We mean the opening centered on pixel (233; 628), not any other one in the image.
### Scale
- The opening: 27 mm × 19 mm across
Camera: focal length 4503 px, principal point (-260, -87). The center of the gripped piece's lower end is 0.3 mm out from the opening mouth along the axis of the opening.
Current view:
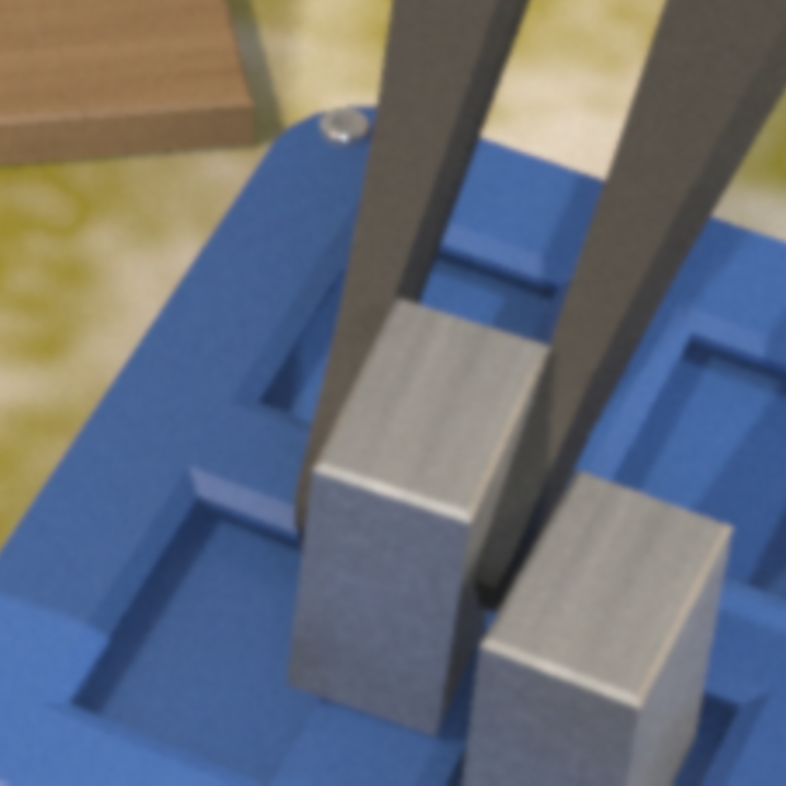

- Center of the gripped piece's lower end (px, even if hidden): (400, 625)
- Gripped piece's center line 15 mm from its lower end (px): (417, 511)
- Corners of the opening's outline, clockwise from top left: (198, 488), (395, 563), (270, 779), (67, 695)
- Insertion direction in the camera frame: [0.02, 0.76, 0.65]
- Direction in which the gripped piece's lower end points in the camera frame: [0.00, 0.75, 0.66]
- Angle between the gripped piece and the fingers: 65 deg
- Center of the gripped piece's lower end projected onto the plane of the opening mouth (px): (399, 627)
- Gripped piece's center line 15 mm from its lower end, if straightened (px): (412, 510)

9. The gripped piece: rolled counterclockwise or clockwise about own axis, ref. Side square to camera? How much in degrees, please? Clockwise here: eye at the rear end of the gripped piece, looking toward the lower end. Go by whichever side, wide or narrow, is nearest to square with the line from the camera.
12 deg clockwise

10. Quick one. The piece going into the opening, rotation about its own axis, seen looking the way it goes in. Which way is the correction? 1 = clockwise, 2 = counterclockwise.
1

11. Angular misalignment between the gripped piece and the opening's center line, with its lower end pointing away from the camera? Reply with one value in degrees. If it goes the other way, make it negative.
1
